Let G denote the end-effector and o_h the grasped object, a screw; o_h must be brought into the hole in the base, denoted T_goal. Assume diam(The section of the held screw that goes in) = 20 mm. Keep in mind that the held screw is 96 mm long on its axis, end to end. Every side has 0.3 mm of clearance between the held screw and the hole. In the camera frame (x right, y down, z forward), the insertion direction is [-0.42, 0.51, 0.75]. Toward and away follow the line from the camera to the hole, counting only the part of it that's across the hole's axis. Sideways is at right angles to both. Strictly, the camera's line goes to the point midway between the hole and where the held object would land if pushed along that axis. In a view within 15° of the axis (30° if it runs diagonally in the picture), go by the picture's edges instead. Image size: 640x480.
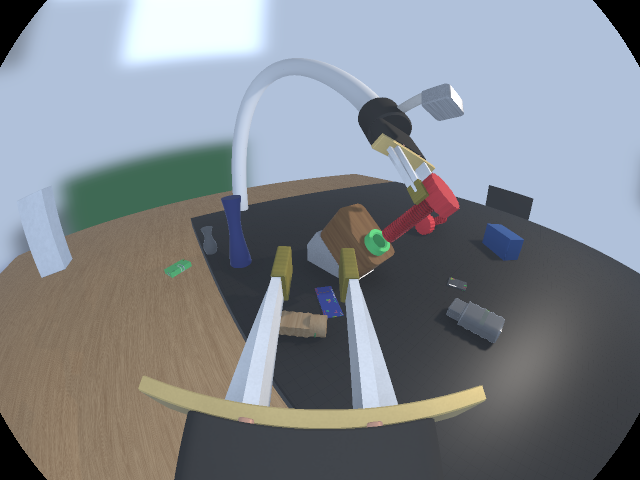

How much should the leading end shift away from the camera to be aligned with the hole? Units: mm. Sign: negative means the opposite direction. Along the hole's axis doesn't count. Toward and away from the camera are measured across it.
+1.3
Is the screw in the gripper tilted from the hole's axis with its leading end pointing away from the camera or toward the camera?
toward
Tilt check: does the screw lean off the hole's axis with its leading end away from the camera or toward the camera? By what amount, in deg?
toward, 5°
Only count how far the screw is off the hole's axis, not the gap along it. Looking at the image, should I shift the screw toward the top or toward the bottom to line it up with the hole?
Shift it toward the top of the image.
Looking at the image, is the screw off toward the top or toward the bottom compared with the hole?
It's off toward the bottom of the image.
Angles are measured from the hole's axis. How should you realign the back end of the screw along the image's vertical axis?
Tilt it up
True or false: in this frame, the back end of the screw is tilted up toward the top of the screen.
False
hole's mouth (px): (380, 240)
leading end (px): (387, 236)
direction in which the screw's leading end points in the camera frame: [-0.50, 0.50, 0.71]
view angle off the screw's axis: 59°
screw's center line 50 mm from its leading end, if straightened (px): (413, 213)
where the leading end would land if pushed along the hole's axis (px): (380, 241)
